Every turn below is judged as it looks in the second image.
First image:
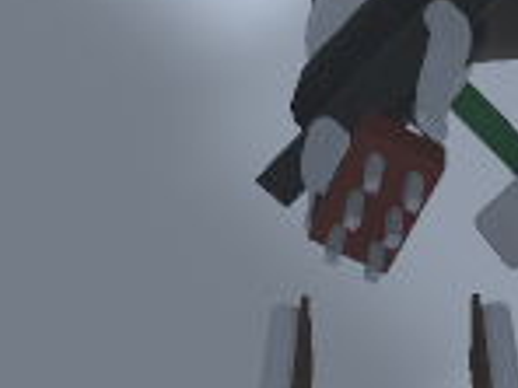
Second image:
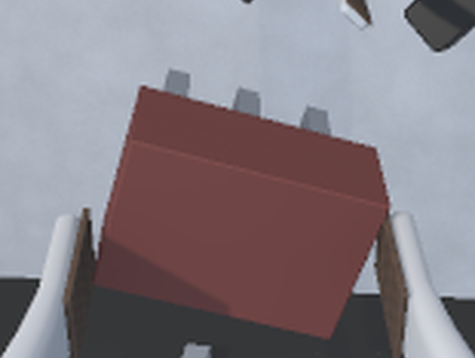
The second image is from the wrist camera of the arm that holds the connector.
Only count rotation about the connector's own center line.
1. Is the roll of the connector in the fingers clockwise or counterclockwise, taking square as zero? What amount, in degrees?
17° clockwise
